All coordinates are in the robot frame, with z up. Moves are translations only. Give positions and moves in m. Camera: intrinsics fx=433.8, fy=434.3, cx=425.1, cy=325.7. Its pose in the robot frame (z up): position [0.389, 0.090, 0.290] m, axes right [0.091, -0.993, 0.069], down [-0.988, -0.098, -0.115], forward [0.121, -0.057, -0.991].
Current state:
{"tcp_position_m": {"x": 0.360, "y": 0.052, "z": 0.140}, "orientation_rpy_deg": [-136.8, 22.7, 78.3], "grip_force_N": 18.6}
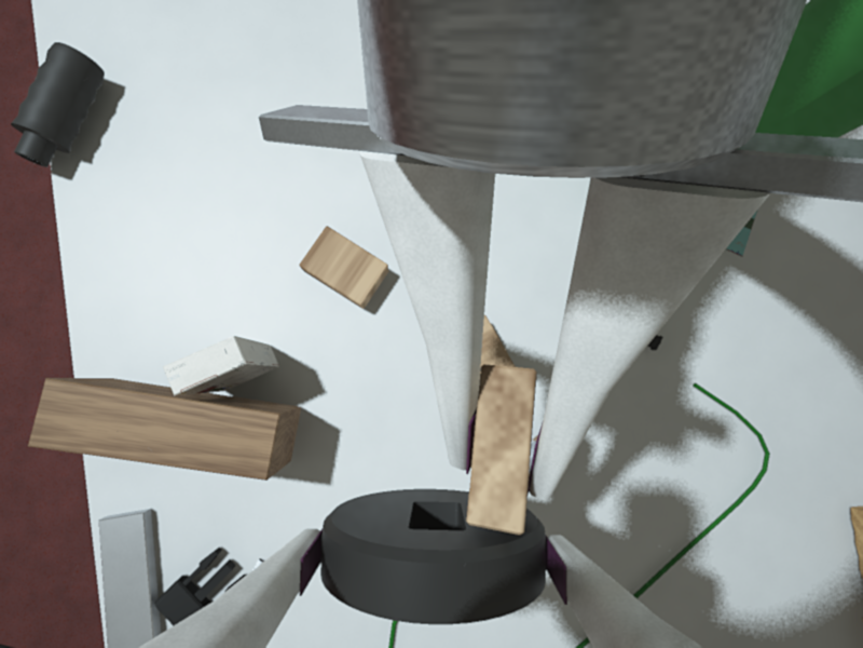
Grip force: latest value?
18.6 N
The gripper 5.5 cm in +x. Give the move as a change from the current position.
{"x": 0.055, "y": 0.000, "z": 0.000}
